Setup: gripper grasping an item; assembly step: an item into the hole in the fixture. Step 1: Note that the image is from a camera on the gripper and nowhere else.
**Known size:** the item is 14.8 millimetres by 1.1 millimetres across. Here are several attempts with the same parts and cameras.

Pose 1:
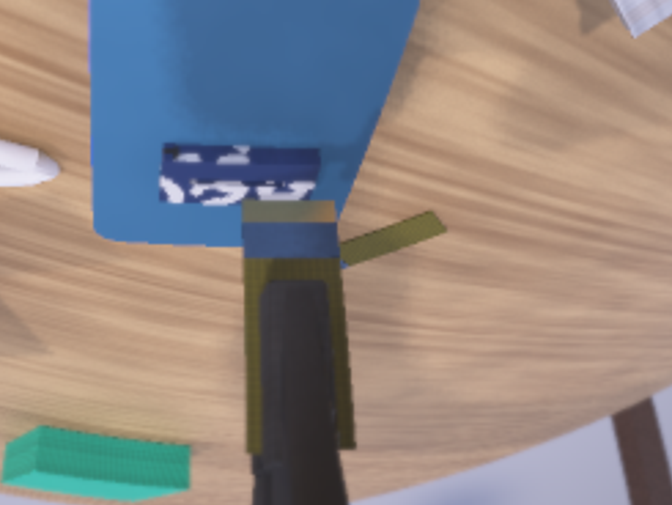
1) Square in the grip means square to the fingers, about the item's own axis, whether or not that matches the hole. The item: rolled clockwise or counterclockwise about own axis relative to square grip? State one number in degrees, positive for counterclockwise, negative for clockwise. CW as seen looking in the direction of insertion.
0

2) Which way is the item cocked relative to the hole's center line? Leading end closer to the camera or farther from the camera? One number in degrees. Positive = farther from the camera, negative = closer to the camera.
-8

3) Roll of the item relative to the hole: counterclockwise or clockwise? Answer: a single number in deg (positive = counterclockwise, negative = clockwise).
0

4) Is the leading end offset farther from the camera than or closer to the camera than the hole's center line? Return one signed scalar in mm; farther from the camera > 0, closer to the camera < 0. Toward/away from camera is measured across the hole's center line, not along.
1.5

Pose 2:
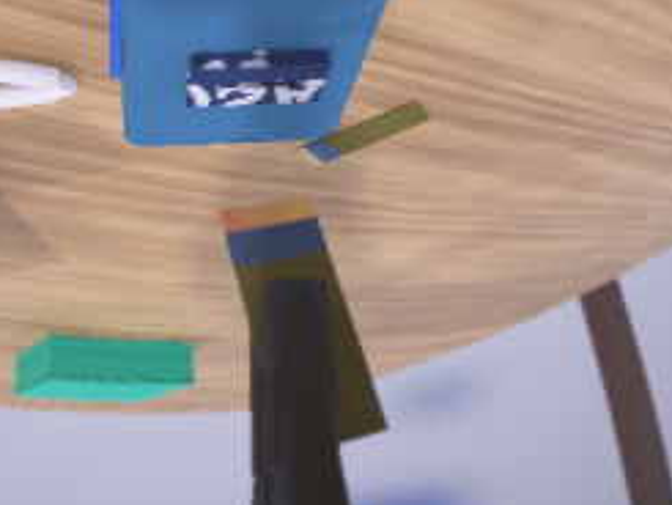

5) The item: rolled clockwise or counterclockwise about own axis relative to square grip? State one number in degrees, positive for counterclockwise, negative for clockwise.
0

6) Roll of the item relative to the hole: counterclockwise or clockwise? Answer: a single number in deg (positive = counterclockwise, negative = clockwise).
0

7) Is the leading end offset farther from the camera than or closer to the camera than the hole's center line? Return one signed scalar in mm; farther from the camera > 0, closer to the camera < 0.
-0.6

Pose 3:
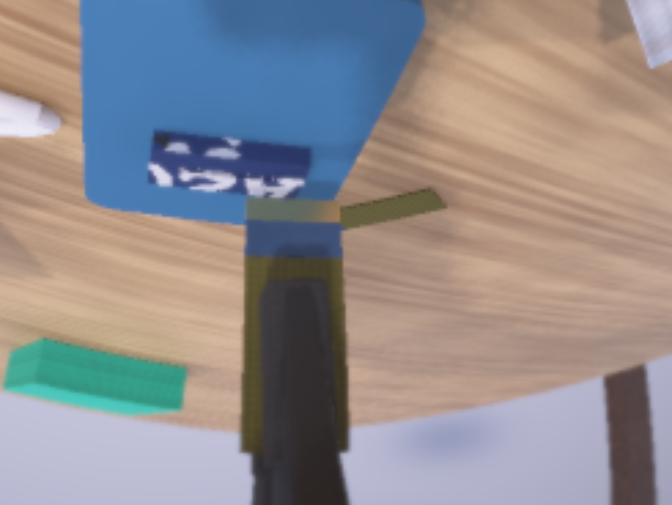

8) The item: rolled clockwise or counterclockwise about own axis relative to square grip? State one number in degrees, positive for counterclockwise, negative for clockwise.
0

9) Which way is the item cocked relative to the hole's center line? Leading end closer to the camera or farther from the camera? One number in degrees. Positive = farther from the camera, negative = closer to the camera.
-2

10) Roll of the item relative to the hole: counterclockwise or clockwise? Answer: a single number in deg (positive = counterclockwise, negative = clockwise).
1

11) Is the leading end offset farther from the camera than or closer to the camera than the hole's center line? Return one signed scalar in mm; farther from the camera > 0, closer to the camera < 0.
1.4
